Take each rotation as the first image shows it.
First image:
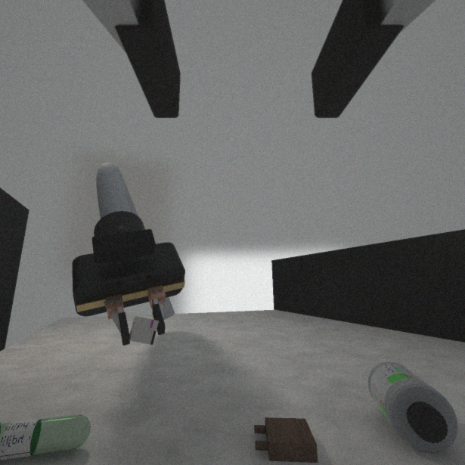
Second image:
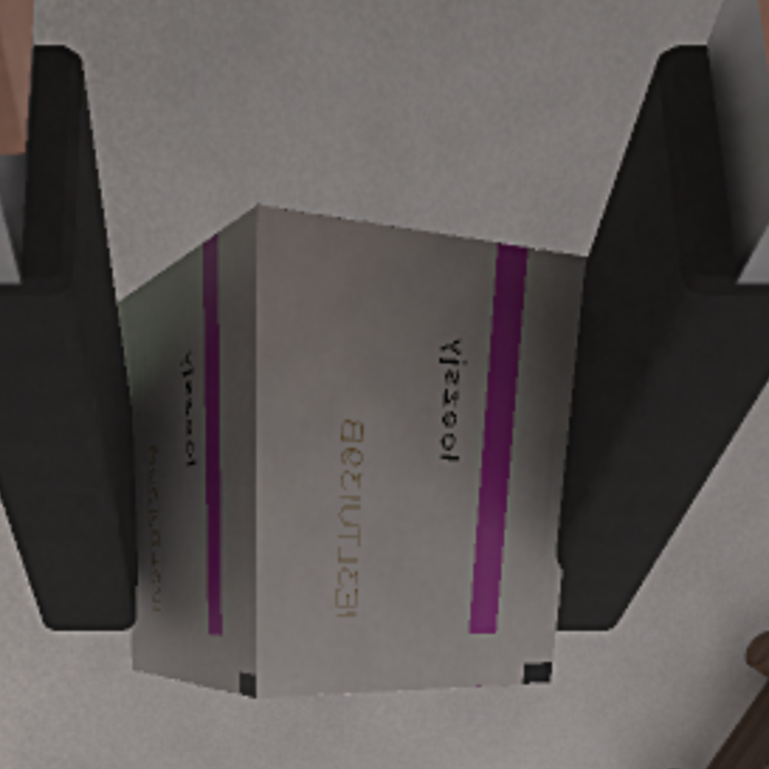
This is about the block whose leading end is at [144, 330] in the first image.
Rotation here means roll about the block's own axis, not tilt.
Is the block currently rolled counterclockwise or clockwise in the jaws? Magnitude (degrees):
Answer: Clockwise, 25.2°
